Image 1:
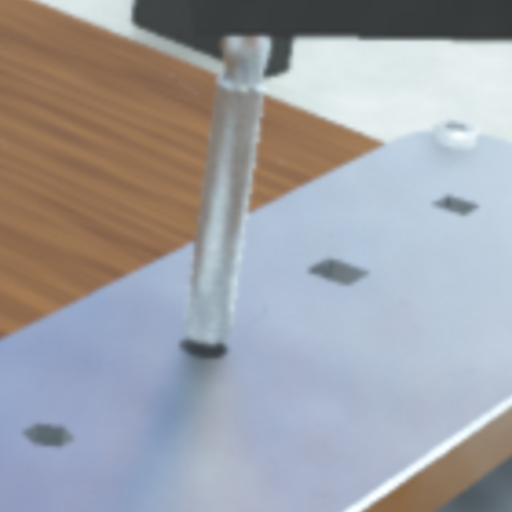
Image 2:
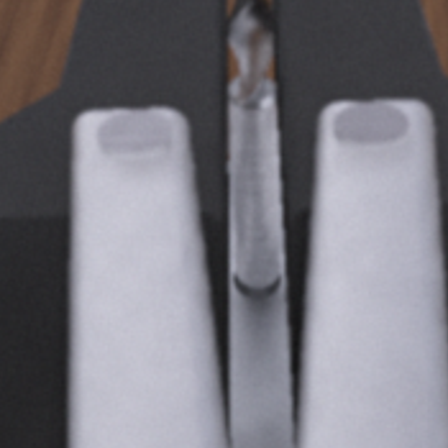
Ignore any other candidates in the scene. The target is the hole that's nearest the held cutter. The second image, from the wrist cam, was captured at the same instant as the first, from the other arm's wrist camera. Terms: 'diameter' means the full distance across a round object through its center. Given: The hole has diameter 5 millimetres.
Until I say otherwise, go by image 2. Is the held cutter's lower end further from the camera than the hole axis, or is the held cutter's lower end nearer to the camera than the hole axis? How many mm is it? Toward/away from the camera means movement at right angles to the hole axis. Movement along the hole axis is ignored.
0 mm
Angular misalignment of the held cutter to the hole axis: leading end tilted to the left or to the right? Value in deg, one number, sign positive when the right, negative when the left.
0.3
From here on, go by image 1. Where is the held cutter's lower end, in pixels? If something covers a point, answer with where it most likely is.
(205, 336)
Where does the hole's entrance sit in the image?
(203, 347)
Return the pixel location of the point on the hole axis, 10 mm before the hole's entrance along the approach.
(216, 257)
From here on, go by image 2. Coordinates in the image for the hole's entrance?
(257, 278)
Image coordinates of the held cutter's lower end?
(258, 271)
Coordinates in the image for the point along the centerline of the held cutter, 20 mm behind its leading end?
(253, 142)
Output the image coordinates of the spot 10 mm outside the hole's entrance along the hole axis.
(255, 216)
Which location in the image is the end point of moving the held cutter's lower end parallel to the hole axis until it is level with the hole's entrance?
(258, 278)
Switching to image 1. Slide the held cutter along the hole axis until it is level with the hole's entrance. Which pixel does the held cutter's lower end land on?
(204, 347)
